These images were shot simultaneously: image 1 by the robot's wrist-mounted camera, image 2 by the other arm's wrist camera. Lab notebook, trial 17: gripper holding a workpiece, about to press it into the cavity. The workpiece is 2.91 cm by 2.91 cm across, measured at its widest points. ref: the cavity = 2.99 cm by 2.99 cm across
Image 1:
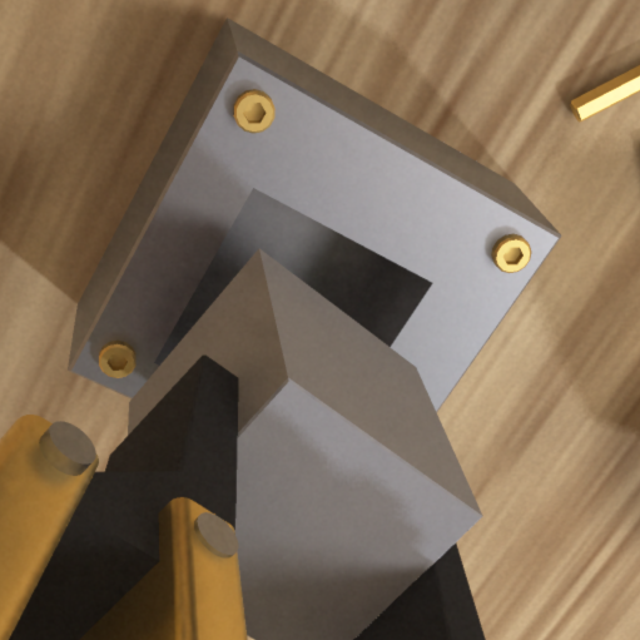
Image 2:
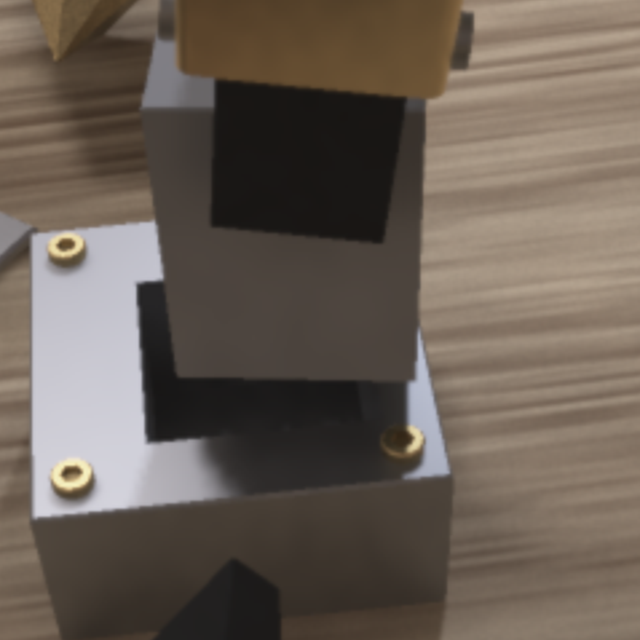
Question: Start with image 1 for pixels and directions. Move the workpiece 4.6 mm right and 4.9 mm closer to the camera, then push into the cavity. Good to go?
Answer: Not yet. Roll the workpiece 10° counterclockwise, as seen from its tail end. Then make that move, and guide it straight in.
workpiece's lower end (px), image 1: (272, 383)
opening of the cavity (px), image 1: (292, 323)
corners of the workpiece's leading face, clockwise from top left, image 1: (259, 247), (415, 366), (285, 503), (129, 401)
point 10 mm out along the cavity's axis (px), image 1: (299, 352)
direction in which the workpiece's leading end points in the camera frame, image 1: [-0.08, -0.49, 0.87]
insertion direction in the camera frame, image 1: [-0.08, -0.49, 0.87]
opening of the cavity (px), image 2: (254, 347)
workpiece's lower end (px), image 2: (303, 298)
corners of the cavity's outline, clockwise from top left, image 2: (135, 282), (354, 259), (384, 419), (145, 444)
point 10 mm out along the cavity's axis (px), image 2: (249, 290)
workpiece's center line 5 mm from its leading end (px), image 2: (302, 267)
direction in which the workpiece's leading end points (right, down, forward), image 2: [0.06, 0.59, 0.81]
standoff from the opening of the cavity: 7.9 mm
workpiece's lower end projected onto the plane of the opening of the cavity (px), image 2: (305, 343)
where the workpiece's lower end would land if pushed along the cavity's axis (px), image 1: (268, 359)
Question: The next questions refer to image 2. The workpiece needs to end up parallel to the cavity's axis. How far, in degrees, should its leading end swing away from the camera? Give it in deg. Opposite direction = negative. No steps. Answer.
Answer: 0
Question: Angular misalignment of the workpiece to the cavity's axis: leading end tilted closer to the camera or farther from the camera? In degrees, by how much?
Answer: 0°
